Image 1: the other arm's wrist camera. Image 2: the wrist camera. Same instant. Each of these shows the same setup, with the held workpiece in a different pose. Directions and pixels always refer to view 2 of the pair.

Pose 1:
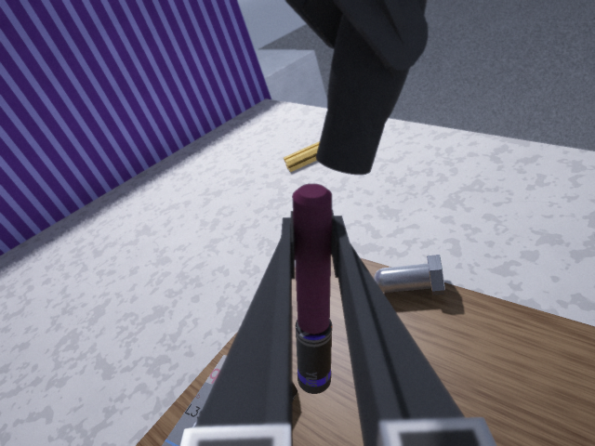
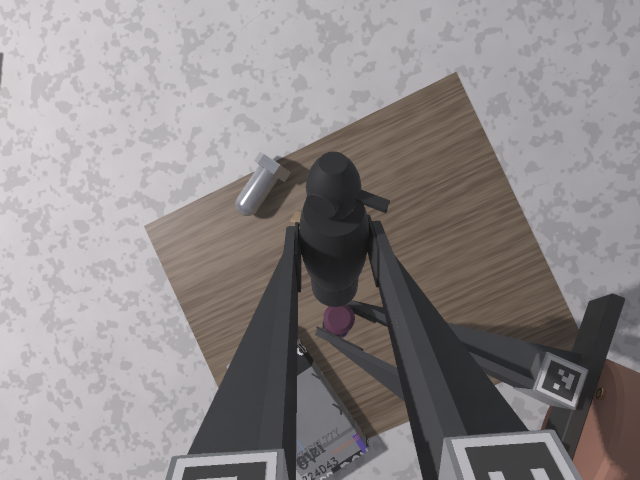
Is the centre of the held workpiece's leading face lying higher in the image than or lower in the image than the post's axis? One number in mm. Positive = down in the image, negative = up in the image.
-13.2
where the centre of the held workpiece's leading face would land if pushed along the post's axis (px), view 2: [334, 287]
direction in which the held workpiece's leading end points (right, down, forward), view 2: [0.02, 0.48, 0.88]

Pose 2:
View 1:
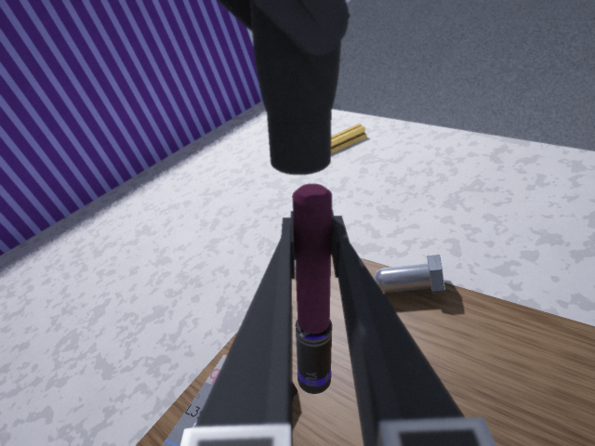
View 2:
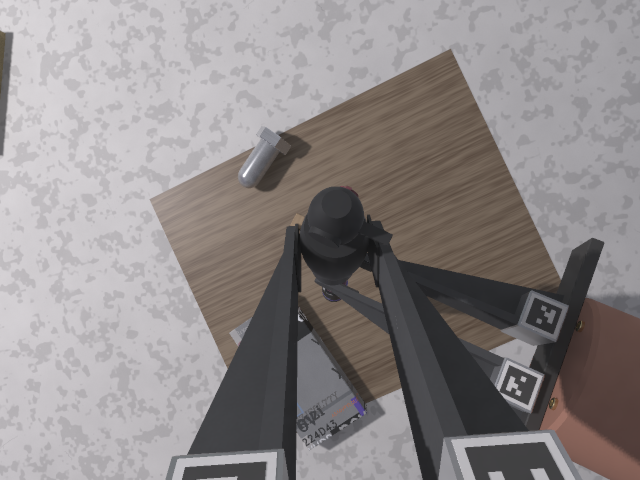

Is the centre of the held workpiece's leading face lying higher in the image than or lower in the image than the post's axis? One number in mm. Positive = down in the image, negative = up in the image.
+3.0
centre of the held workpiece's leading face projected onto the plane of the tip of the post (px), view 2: [332, 267]
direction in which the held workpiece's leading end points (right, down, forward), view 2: [0.00, 0.23, 0.97]
